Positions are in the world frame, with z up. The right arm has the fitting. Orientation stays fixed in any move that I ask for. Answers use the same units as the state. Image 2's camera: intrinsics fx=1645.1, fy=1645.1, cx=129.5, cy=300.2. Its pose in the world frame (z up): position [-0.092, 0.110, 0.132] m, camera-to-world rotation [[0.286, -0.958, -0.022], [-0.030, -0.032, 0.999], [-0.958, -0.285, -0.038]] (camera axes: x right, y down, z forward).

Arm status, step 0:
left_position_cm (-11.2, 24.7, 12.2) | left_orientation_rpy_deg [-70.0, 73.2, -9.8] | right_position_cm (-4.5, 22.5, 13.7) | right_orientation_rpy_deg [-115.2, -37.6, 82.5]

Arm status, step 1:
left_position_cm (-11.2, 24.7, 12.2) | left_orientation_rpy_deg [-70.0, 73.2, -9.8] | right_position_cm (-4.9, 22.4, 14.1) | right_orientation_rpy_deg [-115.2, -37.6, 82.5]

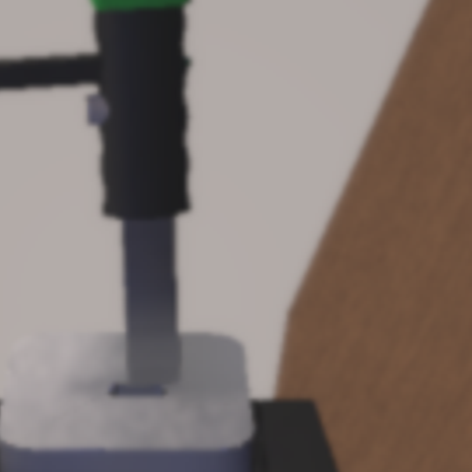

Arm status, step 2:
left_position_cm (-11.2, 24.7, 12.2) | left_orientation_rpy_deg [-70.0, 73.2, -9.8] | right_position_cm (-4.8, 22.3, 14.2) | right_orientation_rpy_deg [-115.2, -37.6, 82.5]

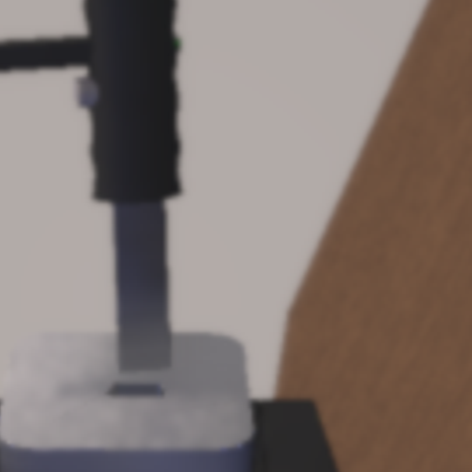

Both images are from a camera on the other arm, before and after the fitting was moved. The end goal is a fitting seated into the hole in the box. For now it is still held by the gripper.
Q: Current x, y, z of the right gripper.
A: (-4.8, 22.3, 14.2)
